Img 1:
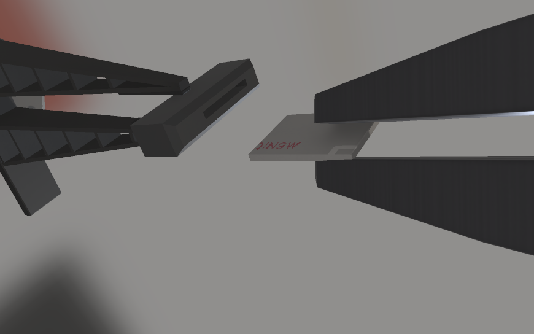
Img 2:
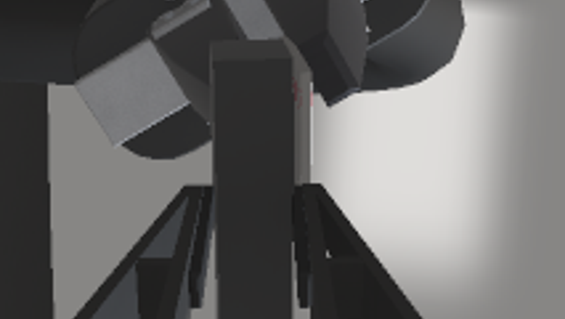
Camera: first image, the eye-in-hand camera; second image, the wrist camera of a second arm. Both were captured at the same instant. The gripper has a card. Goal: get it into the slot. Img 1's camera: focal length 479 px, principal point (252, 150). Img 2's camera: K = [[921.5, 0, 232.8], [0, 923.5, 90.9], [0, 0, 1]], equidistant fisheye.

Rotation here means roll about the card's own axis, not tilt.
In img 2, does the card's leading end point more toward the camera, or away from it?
toward
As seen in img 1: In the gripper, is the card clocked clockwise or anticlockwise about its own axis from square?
anticlockwise
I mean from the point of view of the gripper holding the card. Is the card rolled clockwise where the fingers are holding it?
no
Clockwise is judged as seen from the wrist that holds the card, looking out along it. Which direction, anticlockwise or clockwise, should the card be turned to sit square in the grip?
clockwise
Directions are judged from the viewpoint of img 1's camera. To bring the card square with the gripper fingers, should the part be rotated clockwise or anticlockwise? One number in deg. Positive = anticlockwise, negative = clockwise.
-30
